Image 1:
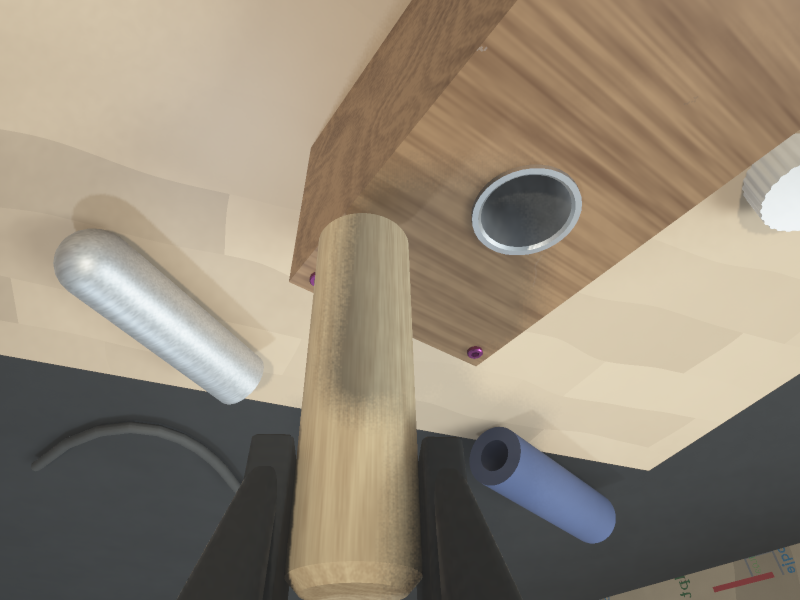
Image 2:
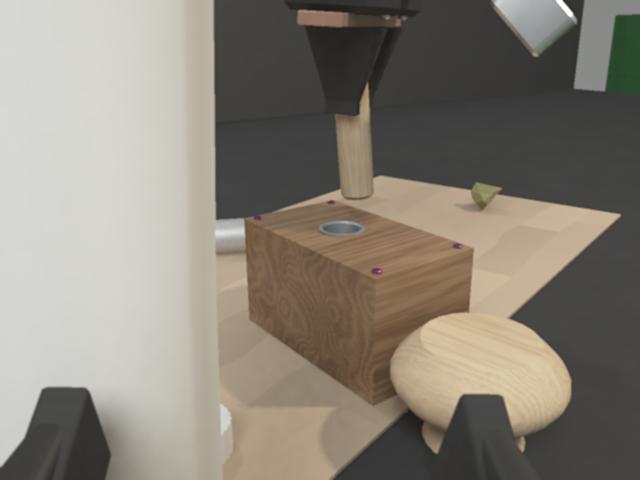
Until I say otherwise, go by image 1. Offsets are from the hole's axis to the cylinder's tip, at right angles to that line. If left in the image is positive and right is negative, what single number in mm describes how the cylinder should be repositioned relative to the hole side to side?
-36 mm
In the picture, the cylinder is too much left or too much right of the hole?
Too much left
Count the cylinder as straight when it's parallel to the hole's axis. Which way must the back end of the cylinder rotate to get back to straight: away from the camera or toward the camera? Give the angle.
Toward the camera, 4°
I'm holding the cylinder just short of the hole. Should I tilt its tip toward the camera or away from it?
Away from the camera.
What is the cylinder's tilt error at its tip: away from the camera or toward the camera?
The tip is off by 4° toward the camera.
